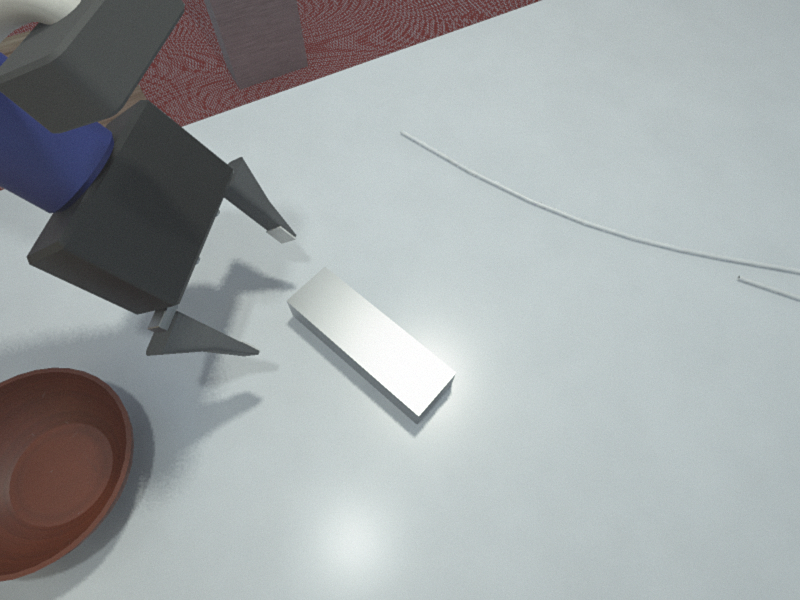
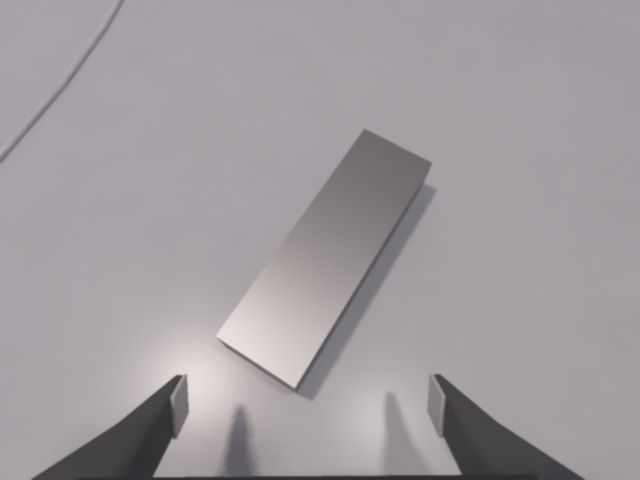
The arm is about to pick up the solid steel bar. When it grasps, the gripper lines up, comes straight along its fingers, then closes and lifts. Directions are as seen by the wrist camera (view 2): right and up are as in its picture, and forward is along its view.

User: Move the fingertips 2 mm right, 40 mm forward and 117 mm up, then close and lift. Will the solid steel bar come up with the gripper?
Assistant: No

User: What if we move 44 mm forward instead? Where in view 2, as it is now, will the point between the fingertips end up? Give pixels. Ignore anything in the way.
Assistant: (311, 361)

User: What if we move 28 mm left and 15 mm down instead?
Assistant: (232, 434)

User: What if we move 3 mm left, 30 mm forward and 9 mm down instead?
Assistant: (302, 389)

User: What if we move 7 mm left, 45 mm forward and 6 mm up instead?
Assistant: (296, 347)

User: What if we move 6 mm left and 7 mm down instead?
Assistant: (292, 411)
